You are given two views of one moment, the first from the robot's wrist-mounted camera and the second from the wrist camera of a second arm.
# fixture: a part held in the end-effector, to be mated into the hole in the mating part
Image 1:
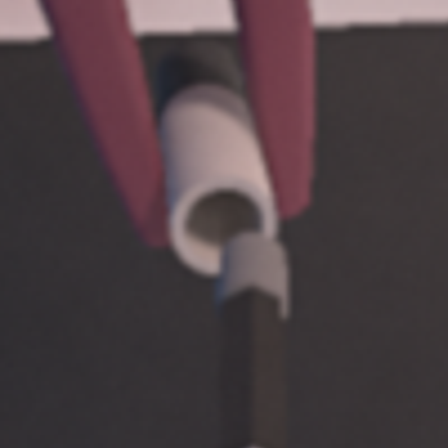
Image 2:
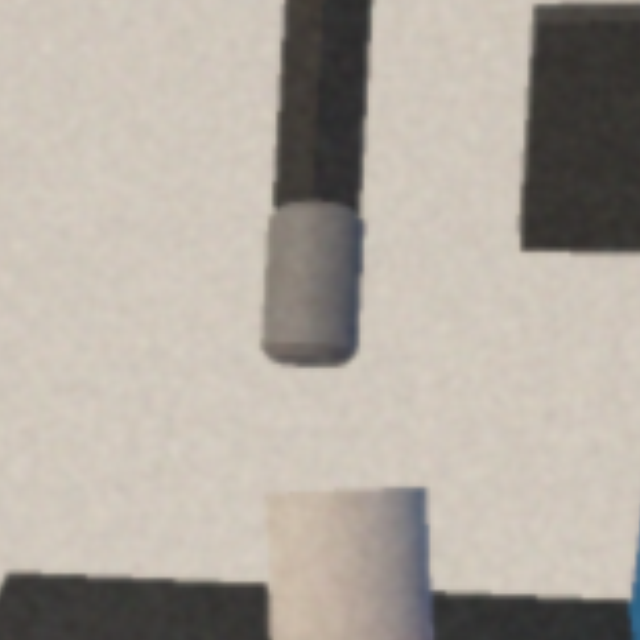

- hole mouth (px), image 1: [224, 226]
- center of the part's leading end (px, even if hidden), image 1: [252, 258]
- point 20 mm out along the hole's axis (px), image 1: [235, 286]
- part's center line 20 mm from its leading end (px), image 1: [252, 336]
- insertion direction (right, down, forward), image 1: [-0.03, -0.60, 0.80]
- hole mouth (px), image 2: [345, 489]
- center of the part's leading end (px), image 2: [308, 361]
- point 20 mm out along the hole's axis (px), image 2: [336, 280]
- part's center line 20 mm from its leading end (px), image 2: [320, 154]
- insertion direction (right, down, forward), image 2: [0.05, 1.00, 0.04]
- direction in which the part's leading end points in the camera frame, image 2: [-0.06, 1.00, -0.03]
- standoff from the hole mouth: 12.4 mm
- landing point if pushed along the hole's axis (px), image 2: [314, 491]
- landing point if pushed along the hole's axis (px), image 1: [244, 222]

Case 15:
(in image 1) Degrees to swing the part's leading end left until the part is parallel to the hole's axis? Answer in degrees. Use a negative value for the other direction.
6

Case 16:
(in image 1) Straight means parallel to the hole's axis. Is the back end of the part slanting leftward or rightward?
It slants leftward.

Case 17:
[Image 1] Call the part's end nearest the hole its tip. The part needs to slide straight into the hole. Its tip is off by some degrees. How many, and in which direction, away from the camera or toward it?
4 degrees, toward the camera.

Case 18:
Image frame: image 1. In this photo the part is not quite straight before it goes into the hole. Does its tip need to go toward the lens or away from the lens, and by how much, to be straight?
Away from the lens, 4°

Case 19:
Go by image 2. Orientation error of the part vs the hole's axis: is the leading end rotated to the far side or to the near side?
near side

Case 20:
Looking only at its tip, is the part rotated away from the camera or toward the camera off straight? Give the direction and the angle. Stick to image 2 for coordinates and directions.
Toward the camera, 5°

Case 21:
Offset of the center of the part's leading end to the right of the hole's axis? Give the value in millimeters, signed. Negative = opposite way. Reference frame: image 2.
-3.0

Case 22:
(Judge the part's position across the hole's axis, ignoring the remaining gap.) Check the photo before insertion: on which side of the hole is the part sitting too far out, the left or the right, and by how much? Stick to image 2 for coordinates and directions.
The left, 3.0 mm

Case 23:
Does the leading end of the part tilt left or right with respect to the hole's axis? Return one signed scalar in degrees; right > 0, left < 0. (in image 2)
-6
